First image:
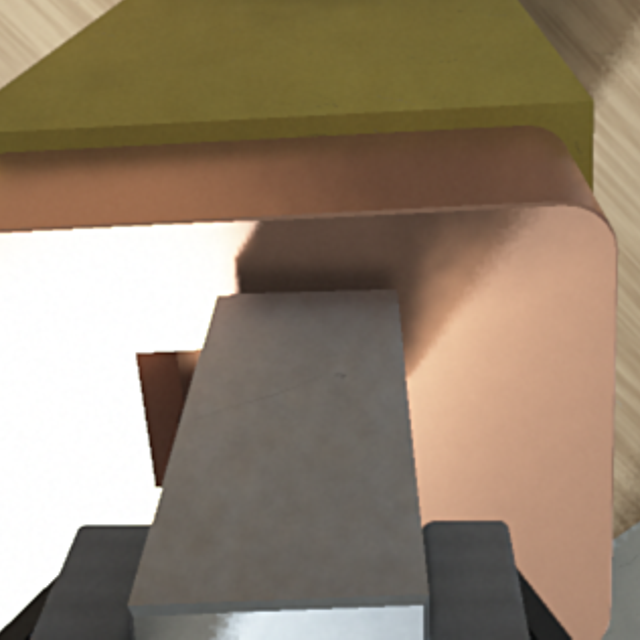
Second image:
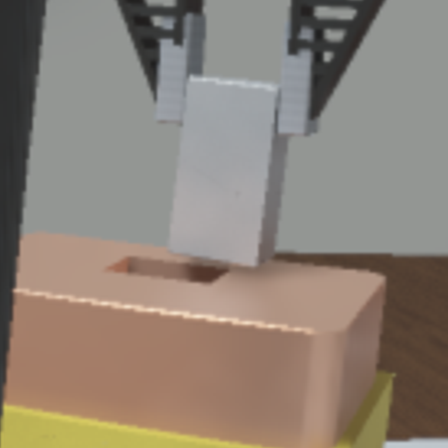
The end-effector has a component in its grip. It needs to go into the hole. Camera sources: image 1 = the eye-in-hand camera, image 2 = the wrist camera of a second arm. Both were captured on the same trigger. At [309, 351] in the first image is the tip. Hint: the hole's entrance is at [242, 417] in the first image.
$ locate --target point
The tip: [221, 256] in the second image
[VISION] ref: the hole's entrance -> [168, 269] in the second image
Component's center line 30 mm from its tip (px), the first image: [293, 562]
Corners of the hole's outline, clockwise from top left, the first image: [133, 351], [336, 342], [346, 479], [154, 488]
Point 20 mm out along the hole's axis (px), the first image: [212, 551]
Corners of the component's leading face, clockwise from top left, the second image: [169, 253], [190, 245], [271, 258], [254, 267]
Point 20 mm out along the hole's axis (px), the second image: [175, 184]
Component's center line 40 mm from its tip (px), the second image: [241, 87]
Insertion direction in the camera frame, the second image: [-0.06, 1.00, 0.05]
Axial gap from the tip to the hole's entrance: 2.6 mm
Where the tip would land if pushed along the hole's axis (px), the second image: [220, 267]
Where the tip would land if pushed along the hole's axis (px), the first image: [311, 338]

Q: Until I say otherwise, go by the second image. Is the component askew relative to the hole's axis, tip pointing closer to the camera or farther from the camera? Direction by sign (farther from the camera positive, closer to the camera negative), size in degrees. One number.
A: -1

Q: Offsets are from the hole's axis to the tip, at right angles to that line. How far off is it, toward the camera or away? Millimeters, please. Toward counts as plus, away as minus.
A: -8.4 mm

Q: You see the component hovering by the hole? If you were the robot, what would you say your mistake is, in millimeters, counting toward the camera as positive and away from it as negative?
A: -8.4 mm

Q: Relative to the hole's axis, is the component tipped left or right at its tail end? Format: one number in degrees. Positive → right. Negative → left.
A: 2

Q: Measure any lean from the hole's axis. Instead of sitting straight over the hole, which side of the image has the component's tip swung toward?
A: Left

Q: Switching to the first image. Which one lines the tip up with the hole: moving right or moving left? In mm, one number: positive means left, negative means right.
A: 6.8
